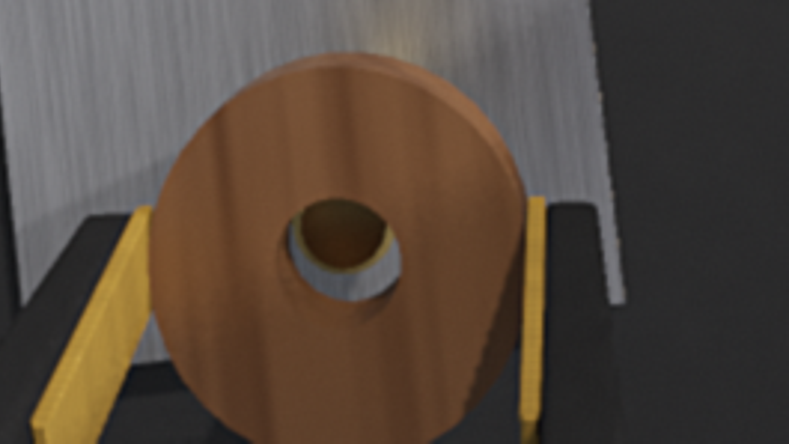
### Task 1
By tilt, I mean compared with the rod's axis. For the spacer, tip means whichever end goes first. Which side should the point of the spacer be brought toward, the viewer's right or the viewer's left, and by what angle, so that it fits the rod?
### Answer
The viewer's left, 4°
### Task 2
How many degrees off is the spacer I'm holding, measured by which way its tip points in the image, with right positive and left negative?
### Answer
4°
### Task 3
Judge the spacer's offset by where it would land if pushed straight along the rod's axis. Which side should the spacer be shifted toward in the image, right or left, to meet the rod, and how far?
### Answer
Left, 1.1 mm
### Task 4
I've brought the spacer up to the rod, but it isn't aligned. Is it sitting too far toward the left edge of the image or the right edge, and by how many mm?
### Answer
The right edge, 1.1 mm
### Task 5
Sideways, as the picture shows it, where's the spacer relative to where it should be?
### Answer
Too far right
